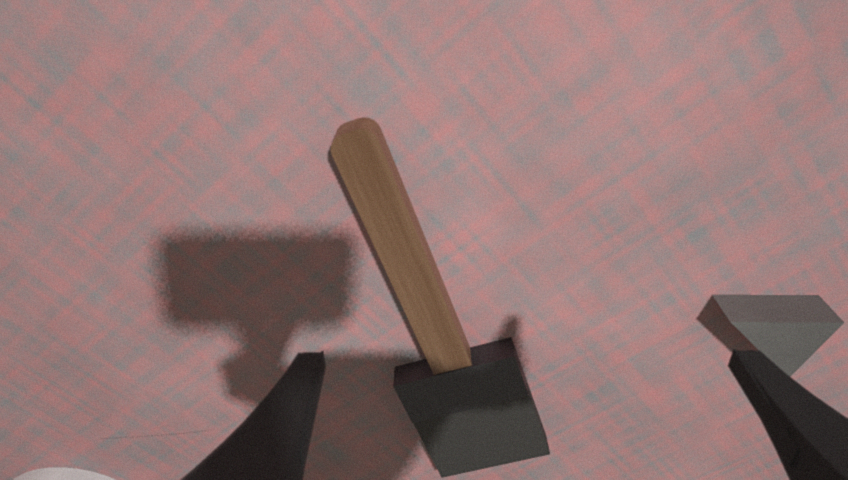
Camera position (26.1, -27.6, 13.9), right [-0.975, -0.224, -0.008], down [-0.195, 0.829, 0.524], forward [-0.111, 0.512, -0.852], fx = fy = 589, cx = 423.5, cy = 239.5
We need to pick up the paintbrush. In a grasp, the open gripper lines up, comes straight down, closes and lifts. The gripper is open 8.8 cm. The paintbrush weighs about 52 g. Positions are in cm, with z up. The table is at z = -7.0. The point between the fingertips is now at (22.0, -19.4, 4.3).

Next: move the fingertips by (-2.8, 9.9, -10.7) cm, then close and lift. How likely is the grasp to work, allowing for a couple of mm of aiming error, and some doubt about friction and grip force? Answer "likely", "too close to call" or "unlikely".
likely

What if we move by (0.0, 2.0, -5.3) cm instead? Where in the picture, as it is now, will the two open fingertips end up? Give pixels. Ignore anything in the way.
(341, 286) and (624, 285)

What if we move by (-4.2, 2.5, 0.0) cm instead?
(478, 460) and (836, 460)

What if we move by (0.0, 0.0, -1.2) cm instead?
(332, 322) and (707, 320)

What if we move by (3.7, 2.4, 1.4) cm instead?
(125, 459) and (542, 458)

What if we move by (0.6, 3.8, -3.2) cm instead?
(302, 373) and (599, 372)

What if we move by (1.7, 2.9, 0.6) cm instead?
(232, 454) and (613, 454)

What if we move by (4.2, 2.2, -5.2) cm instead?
(205, 268) and (494, 266)
